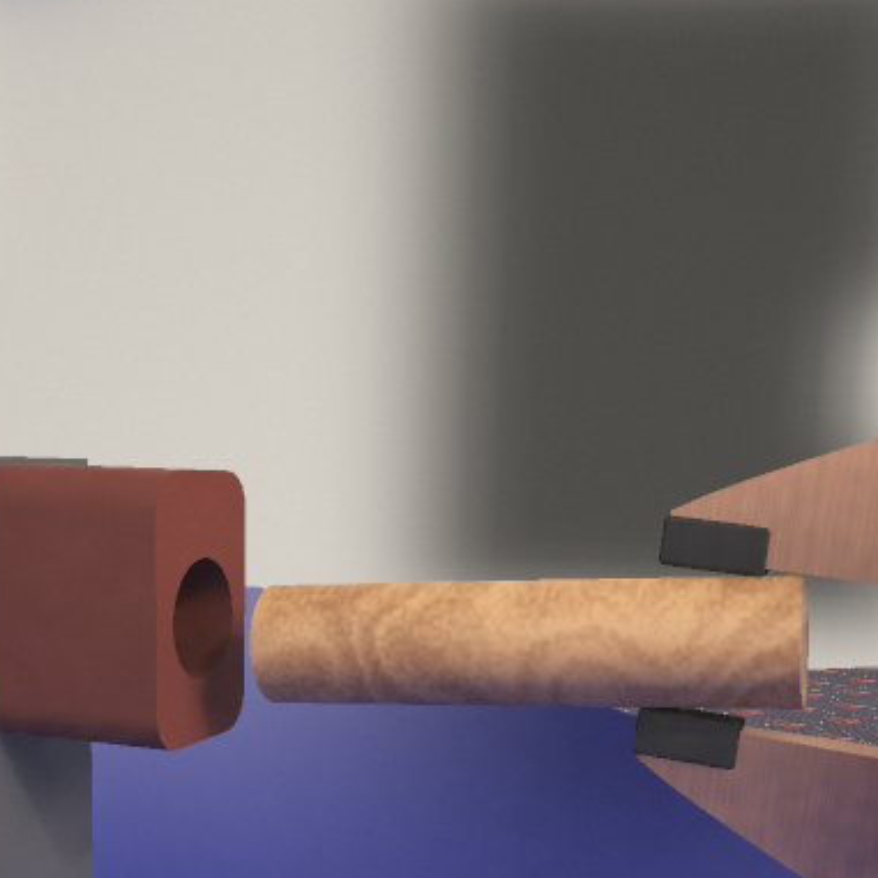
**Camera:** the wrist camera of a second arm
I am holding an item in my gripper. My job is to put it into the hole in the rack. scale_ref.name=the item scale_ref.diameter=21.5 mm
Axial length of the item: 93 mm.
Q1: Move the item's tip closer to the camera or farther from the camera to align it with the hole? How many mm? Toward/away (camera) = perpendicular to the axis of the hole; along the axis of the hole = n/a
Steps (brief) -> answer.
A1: Tip at (276, 644), hole at (203, 619)
Gap along the axis ≈ 13.4 mm
Pushed straight in, it lands at (210, 638)
Its miss has a component of 8.3 px farther from the camera
Scale that way ≈ 2.58 px/mm
Offset = 8.3 / 2.58 = 3.2 mm
=> Closer, 3.2 mm
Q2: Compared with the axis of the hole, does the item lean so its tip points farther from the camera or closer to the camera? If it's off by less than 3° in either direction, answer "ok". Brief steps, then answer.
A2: If it were straight, the item would be seen about 65° from end-on
It's seen about 65° from end-on
Its rear end leans 65 - 65 = 0°
=> ok
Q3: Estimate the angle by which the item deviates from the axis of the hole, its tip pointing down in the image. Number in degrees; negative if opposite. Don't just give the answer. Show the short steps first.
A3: Tip at (276, 644)
50 mm back along its center line: (542, 643)
If it were straight, that would be at (541, 665)
The difference has a component of 22.5 px up in the image
At about 5.86 px/mm, that's 22.5 / 5.86 = 3.8 mm
Its rear end leans asin(3.8 / 50) = 4° that way, so its tip points down in the image
=> 4
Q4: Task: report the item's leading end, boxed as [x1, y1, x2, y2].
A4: [249, 585, 300, 702]
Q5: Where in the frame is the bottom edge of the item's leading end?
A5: (276, 702)
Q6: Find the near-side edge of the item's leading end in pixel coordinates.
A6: (249, 642)
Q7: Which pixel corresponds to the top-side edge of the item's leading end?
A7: (276, 585)
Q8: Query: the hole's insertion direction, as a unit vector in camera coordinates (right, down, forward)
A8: [-0.94, -0.09, 0.32]
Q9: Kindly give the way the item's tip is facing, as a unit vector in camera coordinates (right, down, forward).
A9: [-0.95, -0.01, 0.33]
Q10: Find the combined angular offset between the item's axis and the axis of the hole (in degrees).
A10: 4°
